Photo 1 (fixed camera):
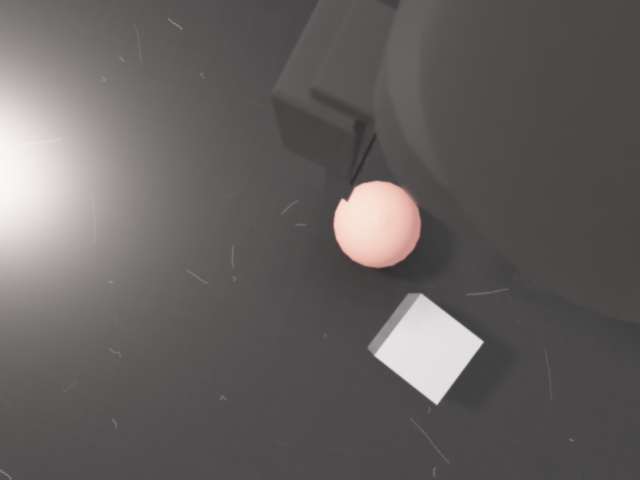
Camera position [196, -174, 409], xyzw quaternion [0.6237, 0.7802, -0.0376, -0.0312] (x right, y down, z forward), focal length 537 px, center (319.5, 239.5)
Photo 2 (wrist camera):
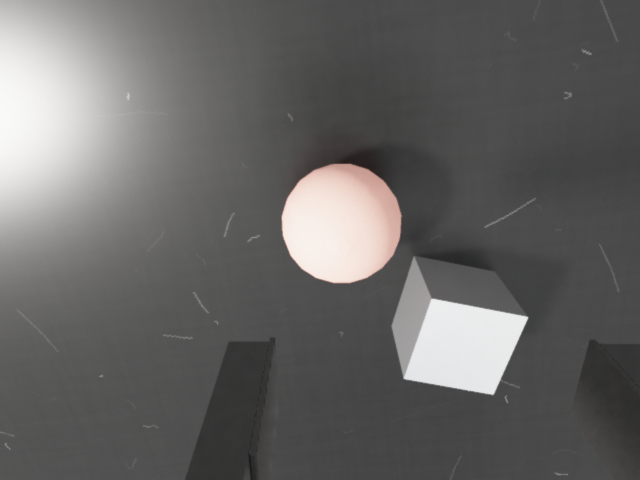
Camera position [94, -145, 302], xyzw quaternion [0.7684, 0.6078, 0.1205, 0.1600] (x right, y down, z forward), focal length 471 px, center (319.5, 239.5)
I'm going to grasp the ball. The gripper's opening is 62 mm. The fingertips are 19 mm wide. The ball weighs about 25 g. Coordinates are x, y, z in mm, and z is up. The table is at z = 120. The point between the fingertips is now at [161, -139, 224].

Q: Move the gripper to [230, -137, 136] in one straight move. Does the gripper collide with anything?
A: Yes.

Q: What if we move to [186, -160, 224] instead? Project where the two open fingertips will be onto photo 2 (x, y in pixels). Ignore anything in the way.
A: [218, 474] and [486, 476]

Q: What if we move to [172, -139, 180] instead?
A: [300, 305] and [506, 306]

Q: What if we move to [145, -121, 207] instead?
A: [343, 252] and [622, 253]

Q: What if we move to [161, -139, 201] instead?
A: [285, 315] and [534, 317]
